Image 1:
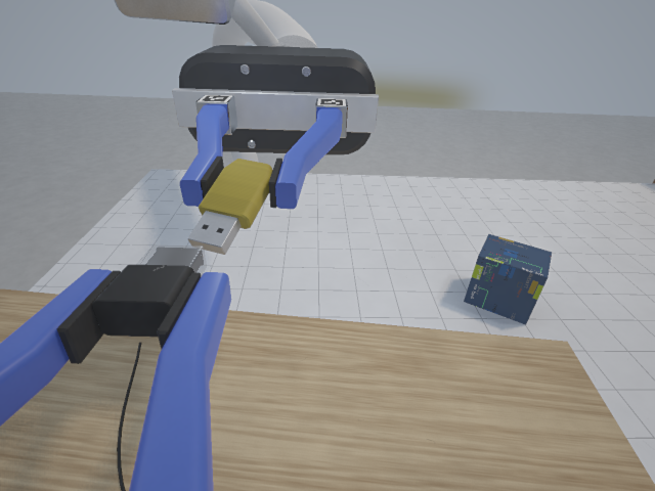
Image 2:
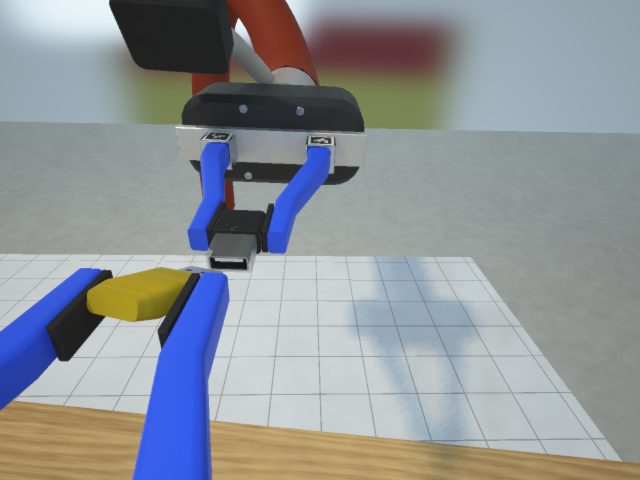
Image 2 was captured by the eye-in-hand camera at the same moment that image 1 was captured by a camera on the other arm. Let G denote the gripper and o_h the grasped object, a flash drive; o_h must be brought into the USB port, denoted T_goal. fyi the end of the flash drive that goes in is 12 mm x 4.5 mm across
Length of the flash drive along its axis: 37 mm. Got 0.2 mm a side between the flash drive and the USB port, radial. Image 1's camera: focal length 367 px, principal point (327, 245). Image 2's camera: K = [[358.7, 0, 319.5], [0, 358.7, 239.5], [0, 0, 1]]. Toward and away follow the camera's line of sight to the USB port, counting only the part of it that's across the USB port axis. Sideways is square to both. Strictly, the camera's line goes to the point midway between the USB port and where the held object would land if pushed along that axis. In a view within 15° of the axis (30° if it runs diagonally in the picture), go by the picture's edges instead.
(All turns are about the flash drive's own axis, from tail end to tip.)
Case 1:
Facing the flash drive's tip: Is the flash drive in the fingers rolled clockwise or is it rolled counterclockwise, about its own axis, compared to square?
Counterclockwise
